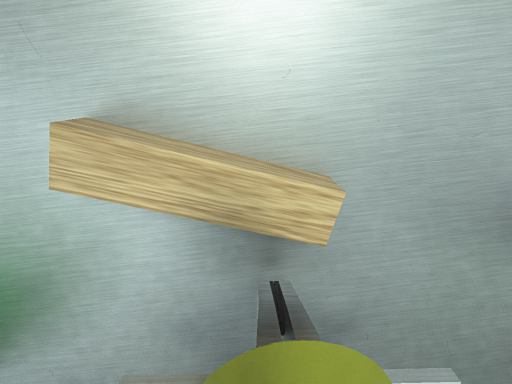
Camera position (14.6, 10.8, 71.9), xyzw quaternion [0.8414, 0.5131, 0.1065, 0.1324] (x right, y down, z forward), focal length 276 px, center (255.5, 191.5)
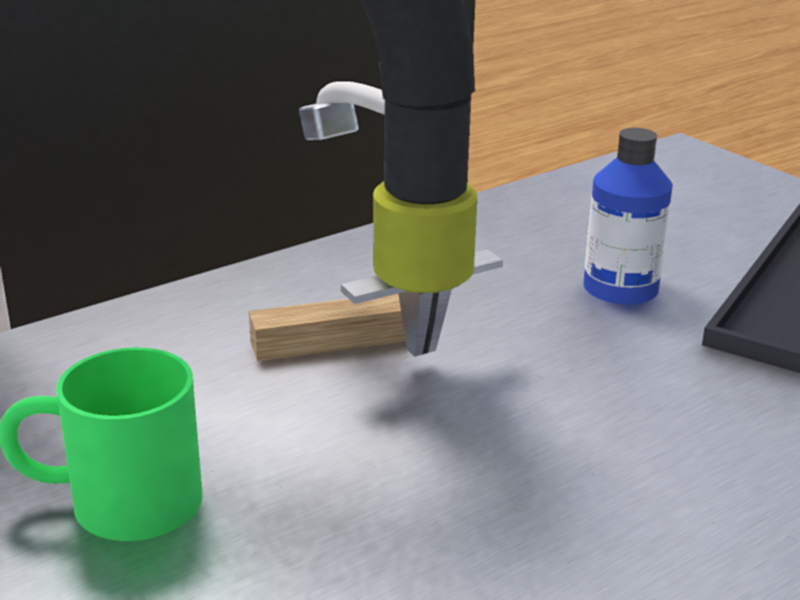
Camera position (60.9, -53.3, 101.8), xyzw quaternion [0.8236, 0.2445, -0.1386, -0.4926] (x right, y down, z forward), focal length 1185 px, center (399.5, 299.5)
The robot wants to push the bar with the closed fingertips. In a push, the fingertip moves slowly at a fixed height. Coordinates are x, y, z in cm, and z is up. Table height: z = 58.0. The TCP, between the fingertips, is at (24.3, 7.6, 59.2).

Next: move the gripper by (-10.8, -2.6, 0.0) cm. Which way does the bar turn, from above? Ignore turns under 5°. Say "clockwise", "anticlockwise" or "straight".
clockwise

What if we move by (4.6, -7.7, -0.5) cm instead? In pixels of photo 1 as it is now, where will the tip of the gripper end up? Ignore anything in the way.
(197, 379)

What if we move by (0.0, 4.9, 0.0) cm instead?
(354, 251)
